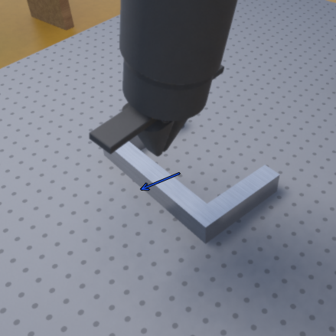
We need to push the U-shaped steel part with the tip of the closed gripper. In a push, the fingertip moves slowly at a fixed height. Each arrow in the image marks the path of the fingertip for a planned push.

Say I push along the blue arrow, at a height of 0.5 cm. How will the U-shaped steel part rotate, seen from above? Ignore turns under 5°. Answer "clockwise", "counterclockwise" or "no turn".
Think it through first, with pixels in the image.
The push goes from [179, 173] to [141, 189].
In the image, it goes mostly left.
The center of mass is at [175, 171]. Projected to the push's height, it's at [175, 176].
The push's line passes through the center of mass.
Pushing left, through the center of mass, slides it with almost no turn.
Answer: no turn
